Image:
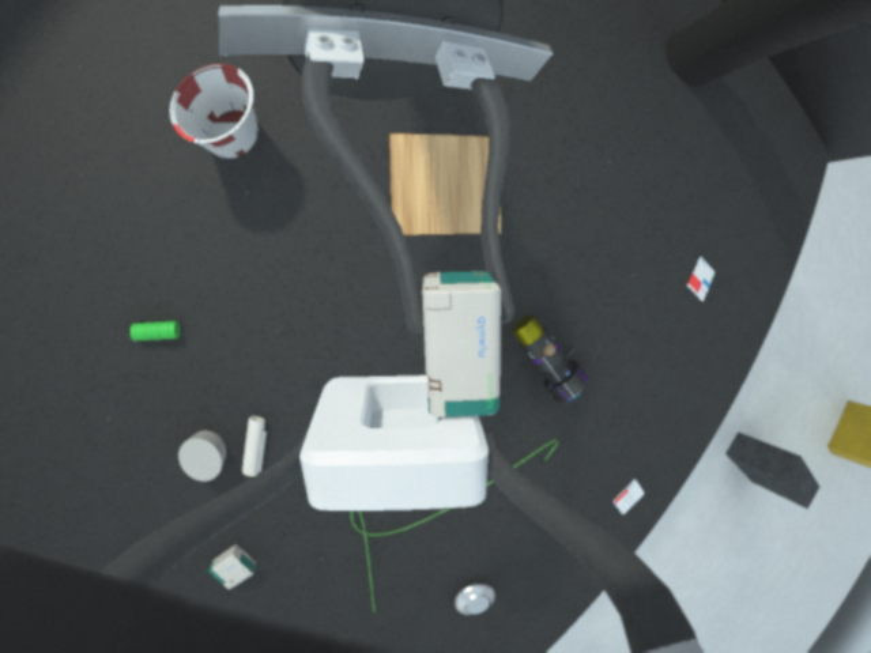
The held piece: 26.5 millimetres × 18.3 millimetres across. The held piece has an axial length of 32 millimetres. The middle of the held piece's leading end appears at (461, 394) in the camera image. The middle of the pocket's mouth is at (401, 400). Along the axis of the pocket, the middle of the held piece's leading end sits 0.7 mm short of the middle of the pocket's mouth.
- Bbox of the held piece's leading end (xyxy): [430, 375, 498, 417]
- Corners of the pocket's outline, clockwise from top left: (369, 380), (433, 378), (439, 425), (362, 427)
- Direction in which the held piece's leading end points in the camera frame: [0.03, 0.96, 0.28]
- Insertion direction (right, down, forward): [0.01, 0.95, 0.31]
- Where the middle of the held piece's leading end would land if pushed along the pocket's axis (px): (461, 397)
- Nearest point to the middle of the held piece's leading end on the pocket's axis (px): (400, 398)
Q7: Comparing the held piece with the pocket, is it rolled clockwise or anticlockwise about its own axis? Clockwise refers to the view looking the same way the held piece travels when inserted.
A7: Clockwise
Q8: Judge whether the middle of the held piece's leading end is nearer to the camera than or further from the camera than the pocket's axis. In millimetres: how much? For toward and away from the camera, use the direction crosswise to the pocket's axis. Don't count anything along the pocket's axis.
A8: 1.7 mm further
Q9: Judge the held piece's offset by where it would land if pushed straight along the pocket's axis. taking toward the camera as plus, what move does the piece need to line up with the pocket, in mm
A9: +1.7 mm
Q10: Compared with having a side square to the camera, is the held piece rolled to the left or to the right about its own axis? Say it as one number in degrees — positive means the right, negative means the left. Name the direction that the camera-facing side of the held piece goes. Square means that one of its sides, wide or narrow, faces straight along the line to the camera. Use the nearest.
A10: 3
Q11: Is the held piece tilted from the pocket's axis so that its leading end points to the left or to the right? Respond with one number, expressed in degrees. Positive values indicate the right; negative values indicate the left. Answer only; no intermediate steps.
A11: 1
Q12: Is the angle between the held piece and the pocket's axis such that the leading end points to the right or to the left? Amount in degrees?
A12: 1 degree right
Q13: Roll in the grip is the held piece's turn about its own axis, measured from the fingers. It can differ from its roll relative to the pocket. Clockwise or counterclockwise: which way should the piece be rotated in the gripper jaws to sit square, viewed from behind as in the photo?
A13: Counterclockwise
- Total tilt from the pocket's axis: 2 degrees
